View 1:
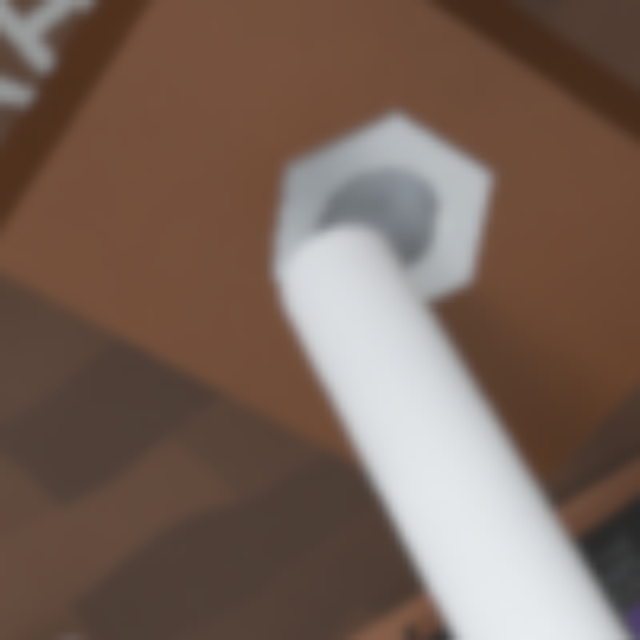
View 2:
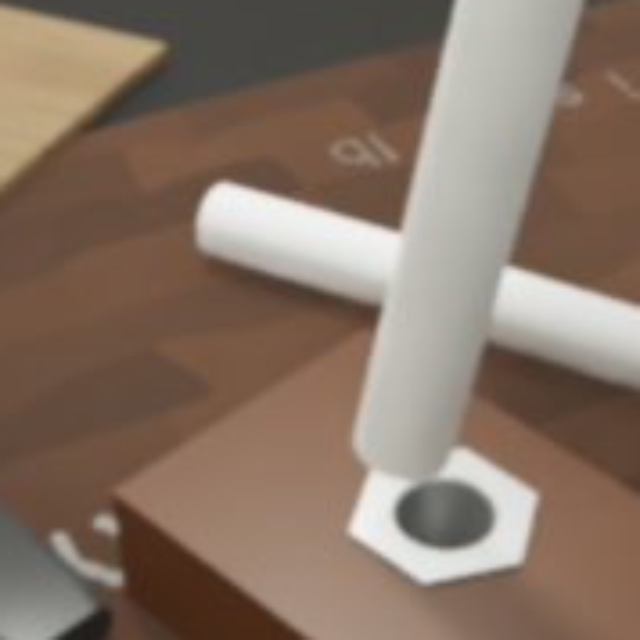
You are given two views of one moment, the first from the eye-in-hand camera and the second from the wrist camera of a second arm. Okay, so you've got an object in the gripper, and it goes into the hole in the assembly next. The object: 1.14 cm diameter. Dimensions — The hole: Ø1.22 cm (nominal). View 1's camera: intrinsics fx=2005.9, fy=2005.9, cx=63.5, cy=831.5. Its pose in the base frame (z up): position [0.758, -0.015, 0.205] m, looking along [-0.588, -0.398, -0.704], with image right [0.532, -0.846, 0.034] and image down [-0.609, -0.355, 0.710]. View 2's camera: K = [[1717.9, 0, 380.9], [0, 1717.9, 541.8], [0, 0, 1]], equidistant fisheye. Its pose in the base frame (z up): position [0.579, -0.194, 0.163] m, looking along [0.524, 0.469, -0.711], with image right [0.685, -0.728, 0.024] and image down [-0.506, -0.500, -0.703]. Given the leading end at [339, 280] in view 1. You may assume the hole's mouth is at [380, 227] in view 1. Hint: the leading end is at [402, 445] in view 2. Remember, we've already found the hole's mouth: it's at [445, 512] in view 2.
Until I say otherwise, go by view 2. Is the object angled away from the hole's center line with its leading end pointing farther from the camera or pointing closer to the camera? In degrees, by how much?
1 deg farther

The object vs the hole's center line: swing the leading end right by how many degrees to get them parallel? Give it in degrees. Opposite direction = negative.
9

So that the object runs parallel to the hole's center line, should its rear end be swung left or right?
left
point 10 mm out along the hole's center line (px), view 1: [395, 278]
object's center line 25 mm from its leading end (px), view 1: [419, 422]
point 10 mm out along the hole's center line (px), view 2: [449, 450]
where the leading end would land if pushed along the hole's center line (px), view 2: [399, 507]
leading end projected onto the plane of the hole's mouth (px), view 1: [326, 230]

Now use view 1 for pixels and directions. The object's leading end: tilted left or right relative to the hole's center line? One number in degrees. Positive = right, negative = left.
-8

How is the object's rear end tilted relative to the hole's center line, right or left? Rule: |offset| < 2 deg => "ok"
right

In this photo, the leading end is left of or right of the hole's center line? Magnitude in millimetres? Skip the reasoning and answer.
5.2 mm left

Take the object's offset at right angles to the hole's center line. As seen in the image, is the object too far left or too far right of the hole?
Too far left
